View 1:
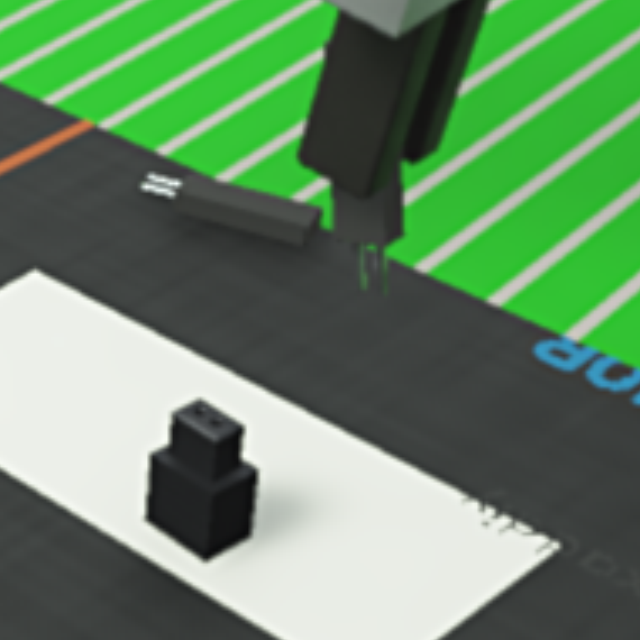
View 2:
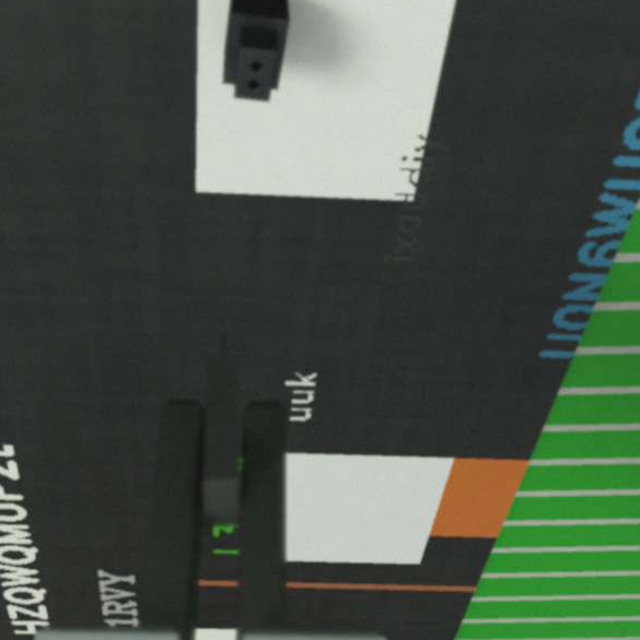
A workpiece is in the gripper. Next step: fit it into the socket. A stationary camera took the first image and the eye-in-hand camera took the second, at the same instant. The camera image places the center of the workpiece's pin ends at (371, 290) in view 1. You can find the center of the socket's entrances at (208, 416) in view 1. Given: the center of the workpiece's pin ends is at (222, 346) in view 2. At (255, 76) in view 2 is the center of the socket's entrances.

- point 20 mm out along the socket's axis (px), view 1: (218, 307)
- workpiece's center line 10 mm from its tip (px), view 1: (368, 221)
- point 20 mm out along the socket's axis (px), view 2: (255, 140)
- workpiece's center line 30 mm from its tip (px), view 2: (222, 476)
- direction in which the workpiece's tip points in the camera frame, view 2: [-0.04, -0.49, 0.87]
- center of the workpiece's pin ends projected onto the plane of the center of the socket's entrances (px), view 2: (227, 205)
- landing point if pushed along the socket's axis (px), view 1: (339, 508)

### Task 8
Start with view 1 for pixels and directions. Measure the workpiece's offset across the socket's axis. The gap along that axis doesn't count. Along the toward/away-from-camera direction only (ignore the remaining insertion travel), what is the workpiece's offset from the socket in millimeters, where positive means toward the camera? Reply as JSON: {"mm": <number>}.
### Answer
{"mm": 19}

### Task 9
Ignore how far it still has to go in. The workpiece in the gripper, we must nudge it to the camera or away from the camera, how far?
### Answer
Away from the camera, 19 mm.

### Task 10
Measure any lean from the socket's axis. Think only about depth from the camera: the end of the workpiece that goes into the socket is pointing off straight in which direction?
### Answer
Toward the camera

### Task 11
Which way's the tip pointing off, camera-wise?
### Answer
Toward the camera.

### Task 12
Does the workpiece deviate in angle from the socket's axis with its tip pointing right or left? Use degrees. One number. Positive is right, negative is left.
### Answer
9

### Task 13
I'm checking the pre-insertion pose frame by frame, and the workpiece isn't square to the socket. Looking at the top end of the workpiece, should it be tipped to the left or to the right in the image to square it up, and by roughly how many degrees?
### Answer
To the right, about 9°

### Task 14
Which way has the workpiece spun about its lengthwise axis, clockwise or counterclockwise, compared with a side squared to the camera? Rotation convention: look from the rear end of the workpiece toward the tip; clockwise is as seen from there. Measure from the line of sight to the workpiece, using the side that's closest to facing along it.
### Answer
clockwise

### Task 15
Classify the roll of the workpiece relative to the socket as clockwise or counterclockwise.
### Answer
counterclockwise

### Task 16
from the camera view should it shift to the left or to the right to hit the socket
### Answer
to the left

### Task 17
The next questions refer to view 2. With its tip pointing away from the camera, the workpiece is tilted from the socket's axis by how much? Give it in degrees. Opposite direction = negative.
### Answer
12
